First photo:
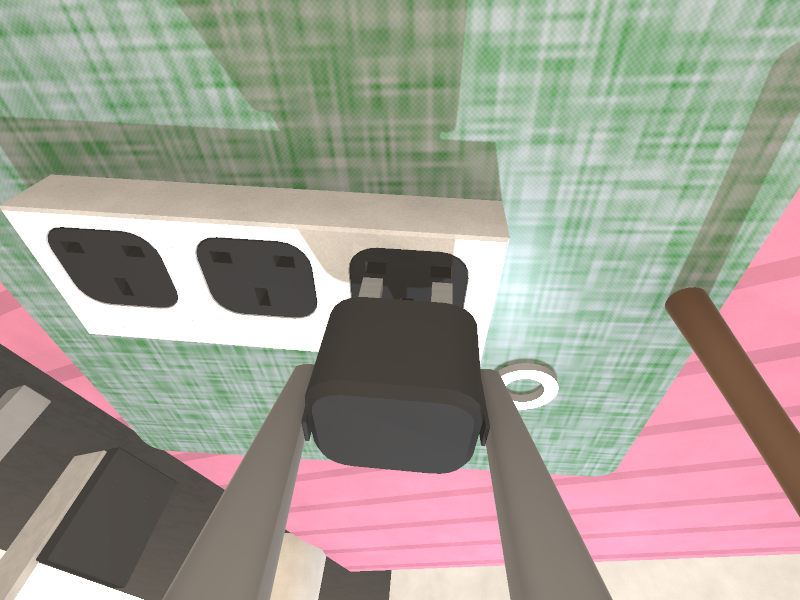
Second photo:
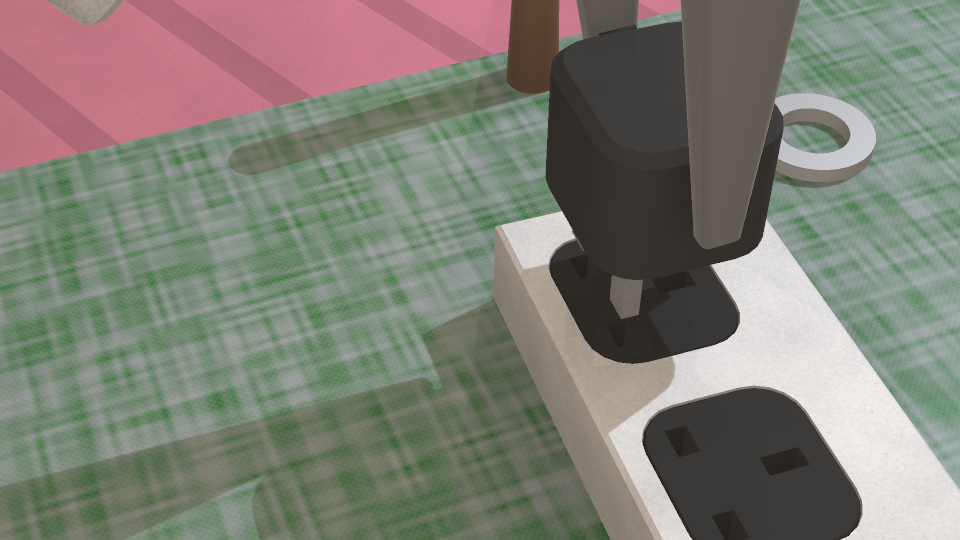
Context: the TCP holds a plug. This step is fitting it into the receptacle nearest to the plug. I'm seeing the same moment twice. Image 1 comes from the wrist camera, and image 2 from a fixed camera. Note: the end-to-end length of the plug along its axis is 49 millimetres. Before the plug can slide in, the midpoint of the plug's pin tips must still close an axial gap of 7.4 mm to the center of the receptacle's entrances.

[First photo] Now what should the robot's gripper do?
It's lined up and straight, so guide it straight in.
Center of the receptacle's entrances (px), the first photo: x=407, y=291
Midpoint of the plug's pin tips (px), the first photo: x=406, y=305
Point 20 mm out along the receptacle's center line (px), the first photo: x=402, y=332
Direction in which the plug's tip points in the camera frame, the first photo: [0.09, -0.66, 0.74]
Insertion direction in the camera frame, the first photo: [0.09, -0.66, 0.74]
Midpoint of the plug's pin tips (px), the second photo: x=644, y=264
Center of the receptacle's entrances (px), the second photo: x=642, y=289
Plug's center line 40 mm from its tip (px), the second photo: x=661, y=118
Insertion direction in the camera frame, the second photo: [0.00, 0.72, 0.69]
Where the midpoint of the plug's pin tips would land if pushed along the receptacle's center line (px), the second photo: x=642, y=288
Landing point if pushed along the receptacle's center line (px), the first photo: x=408, y=291

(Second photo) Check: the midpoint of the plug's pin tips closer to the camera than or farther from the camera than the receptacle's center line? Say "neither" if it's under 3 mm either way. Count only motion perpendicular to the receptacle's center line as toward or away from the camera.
neither

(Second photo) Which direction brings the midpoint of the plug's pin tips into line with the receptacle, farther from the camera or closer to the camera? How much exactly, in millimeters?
Closer, 0.2 mm
